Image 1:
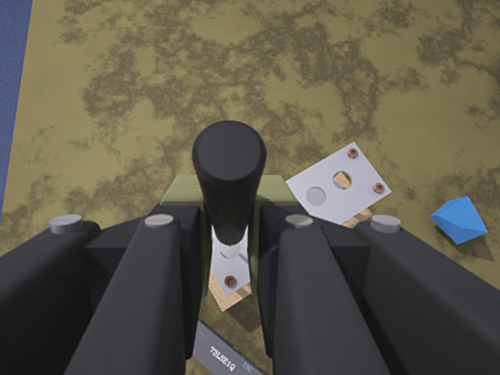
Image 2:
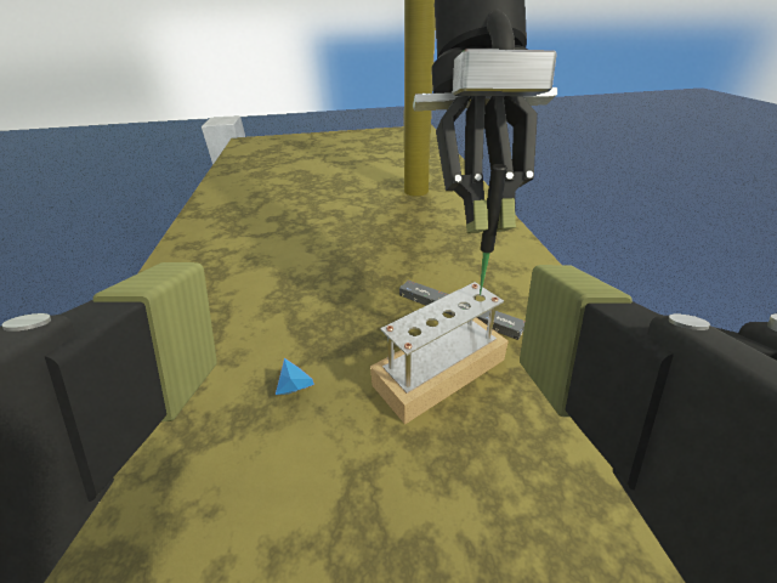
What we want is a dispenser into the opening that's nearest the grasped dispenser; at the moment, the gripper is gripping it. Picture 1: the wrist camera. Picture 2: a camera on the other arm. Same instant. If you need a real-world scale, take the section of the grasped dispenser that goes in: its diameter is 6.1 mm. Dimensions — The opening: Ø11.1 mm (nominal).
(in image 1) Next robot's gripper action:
It's lined up and straight, so guide it straight in.
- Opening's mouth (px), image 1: (230, 248)
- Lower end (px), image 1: (230, 245)
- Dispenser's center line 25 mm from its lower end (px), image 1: (230, 238)
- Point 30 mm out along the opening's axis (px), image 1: (230, 240)
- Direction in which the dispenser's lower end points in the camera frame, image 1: [-0.04, 0.27, 0.96]
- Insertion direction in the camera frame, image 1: [-0.04, 0.27, 0.96]
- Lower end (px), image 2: (480, 294)
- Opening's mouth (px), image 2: (479, 297)
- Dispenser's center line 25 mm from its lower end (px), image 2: (483, 271)
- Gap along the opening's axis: 3.9 mm
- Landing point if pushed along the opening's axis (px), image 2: (479, 298)
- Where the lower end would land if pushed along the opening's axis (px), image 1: (230, 246)
